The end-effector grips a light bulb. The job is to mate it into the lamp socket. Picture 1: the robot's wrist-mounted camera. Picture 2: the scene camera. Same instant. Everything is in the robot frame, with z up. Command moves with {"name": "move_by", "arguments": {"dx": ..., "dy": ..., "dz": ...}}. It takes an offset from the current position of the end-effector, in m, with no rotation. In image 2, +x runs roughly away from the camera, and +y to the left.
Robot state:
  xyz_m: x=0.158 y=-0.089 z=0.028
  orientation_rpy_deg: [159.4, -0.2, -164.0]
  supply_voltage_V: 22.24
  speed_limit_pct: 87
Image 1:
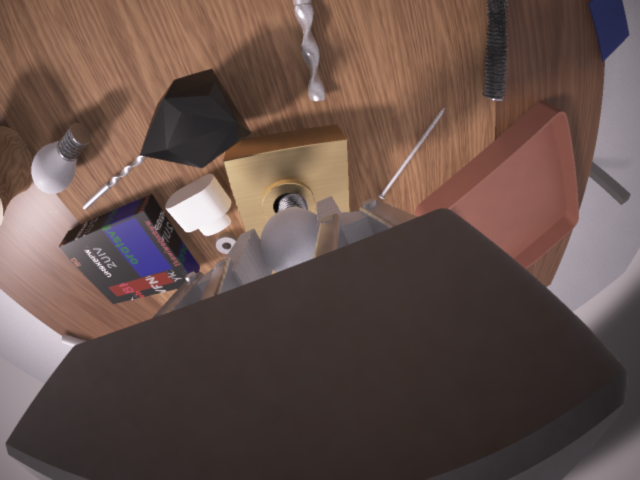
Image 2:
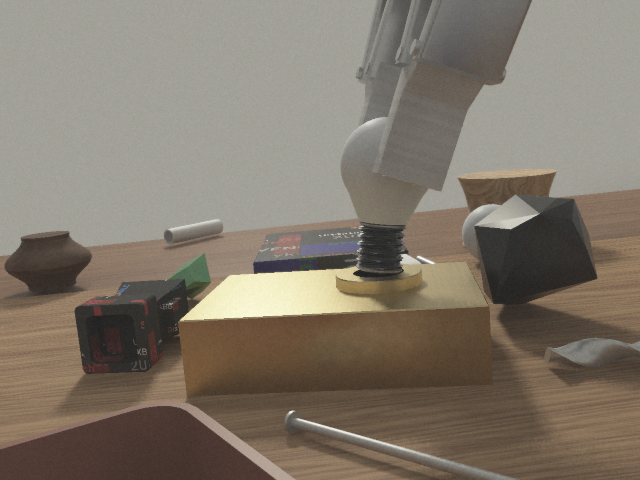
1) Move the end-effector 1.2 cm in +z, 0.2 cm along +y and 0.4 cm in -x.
{"name": "move_by", "arguments": {"dx": -0.004, "dy": 0.002, "dz": 0.012}}
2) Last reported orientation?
[159.4, -0.2, -164.0]
